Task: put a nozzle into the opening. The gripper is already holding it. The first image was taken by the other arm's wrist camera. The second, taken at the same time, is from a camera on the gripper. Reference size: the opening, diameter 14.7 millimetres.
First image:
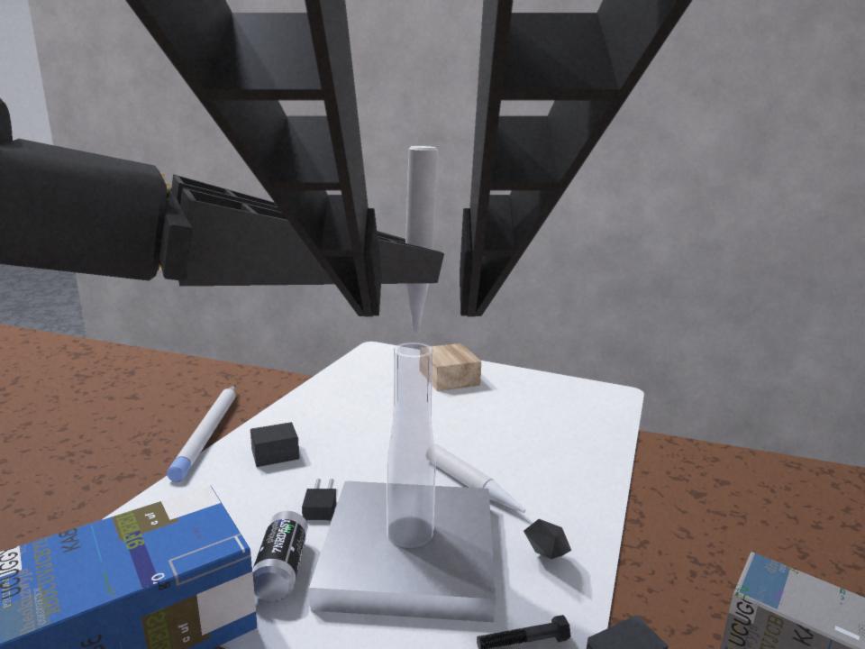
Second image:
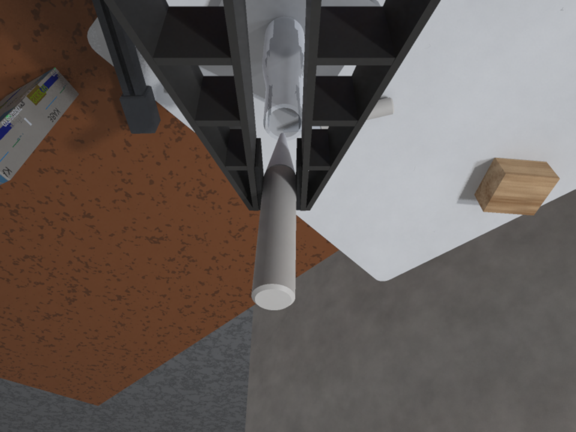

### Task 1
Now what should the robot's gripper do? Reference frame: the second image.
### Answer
It's lined up and straight, so slide it straight in.
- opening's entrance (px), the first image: (413, 349)
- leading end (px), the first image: (415, 332)
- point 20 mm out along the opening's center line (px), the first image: (414, 308)
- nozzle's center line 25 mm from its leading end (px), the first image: (417, 279)
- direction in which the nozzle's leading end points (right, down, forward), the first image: [-0.05, 0.94, 0.35]
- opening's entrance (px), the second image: (284, 123)
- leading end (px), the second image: (282, 135)
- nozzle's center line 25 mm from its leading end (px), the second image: (280, 172)
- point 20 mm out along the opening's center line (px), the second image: (284, 149)
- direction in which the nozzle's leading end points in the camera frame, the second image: [0.02, -0.70, 0.72]
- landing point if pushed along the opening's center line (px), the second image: (282, 124)
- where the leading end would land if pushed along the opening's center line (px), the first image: (415, 350)
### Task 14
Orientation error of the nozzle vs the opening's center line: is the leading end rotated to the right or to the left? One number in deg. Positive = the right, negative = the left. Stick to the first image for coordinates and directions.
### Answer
-1
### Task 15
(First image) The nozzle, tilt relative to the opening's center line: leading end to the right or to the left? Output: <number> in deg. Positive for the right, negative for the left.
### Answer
-1
